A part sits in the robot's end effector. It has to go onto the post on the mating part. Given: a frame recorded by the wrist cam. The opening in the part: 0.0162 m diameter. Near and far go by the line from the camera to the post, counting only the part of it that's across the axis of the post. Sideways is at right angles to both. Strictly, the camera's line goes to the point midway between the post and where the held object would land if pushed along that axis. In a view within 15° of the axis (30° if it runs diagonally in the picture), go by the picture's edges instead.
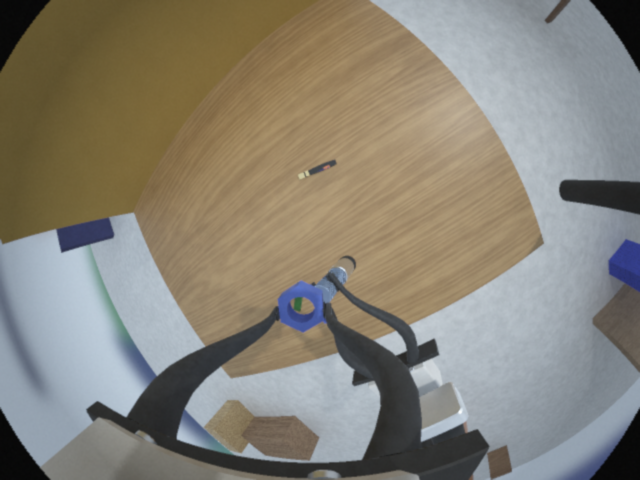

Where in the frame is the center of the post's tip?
x=320, y=295

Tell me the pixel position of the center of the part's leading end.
x=303, y=302

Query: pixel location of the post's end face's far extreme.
x=314, y=302

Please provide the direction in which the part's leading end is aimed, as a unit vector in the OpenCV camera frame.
[0.04, -0.05, 1.00]

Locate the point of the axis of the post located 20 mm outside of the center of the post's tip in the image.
x=309, y=308

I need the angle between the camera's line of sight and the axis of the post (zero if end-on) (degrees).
31°

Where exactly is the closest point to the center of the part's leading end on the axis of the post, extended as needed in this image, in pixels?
x=311, y=305

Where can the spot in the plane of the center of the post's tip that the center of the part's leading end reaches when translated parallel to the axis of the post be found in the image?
x=312, y=293

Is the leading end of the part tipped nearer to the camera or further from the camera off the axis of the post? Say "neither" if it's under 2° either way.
further

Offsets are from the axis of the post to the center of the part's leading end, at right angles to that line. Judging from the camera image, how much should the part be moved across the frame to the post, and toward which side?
5.3 mm toward the right

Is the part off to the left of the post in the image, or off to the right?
It's off to the left.
